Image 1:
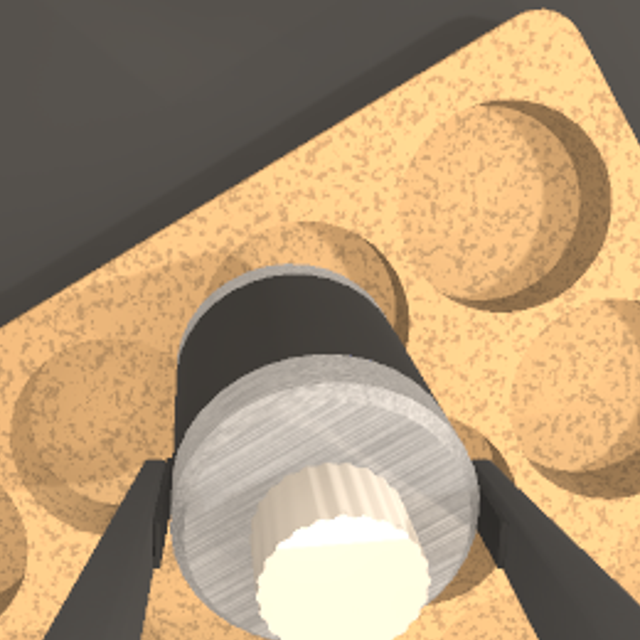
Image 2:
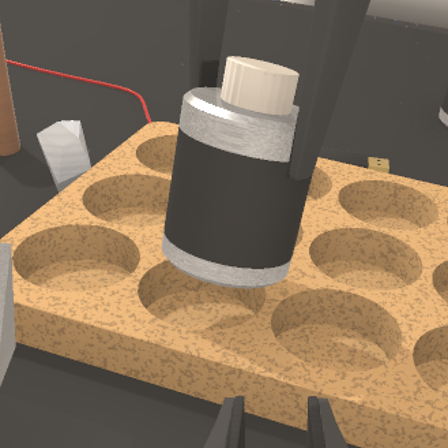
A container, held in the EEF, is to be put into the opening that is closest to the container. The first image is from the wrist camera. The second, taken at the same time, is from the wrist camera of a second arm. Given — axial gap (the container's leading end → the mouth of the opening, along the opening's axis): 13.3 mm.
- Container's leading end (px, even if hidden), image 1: x=286, y=363
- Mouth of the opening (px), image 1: x=305, y=325
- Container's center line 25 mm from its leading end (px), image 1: x=301, y=424
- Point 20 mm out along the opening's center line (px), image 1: x=312, y=345
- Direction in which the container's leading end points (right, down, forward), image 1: [-0.06, -0.33, 0.94]
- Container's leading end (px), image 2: x=224, y=262
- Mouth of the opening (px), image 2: x=202, y=290
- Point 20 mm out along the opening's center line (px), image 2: x=204, y=244
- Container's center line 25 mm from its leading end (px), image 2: x=237, y=195
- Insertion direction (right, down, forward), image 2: [-0.10, 0.75, 0.65]
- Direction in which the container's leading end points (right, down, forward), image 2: [-0.21, 0.85, 0.49]
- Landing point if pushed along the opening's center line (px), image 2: x=222, y=292
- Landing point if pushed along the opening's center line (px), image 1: x=283, y=349

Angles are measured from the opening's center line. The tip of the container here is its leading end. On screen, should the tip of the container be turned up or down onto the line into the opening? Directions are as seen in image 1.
down

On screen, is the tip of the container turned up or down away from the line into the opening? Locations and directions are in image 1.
up

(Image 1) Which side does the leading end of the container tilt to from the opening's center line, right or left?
Left

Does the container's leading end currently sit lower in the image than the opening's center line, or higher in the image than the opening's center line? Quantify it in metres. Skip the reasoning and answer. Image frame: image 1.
0.006 m lower

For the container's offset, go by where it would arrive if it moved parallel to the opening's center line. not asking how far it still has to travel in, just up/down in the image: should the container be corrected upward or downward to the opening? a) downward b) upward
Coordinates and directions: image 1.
b
